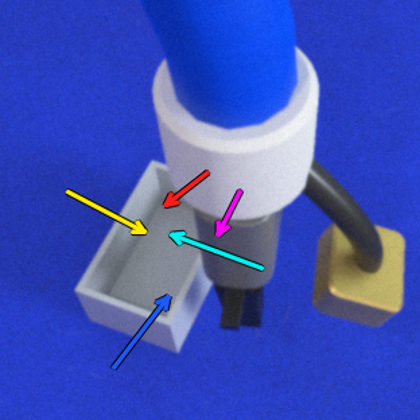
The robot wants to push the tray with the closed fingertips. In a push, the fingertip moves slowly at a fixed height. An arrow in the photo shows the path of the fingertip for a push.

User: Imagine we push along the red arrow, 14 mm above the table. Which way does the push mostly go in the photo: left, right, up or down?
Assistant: left

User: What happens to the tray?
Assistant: It slides, and turns counterclockwise by about 15° (seen from above).
